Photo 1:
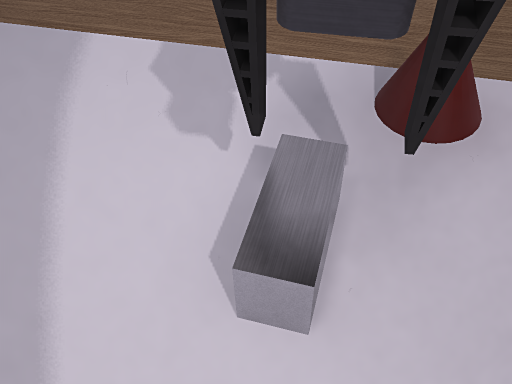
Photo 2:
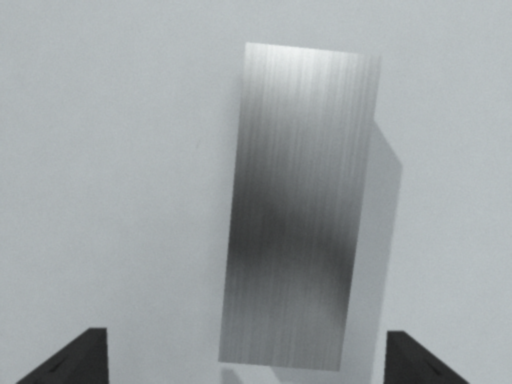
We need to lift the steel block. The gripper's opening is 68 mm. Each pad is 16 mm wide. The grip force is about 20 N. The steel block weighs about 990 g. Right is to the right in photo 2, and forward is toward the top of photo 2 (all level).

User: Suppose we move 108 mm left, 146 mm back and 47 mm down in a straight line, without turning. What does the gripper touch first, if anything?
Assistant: The cone
